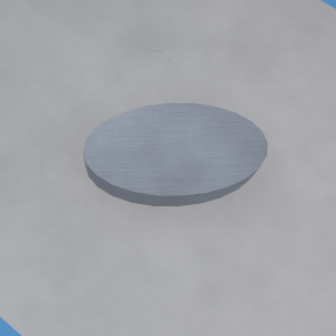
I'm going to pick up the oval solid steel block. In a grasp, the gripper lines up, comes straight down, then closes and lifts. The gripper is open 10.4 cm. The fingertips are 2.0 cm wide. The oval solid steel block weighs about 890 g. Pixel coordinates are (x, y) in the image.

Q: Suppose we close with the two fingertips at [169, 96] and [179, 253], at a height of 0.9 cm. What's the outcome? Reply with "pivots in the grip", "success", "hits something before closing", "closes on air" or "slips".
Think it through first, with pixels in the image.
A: Way in: clear.
The fingers overlap it by 1.3 cm from their tips.
Width at the pads: 6.0 cm
Once gripped, the pads press on it head-on.
Weight: about 890 g
Center of mass: [174, 154], 0.0 cm horizontally from the middle of where it's gripped
The pads can hold that.
Answer: success
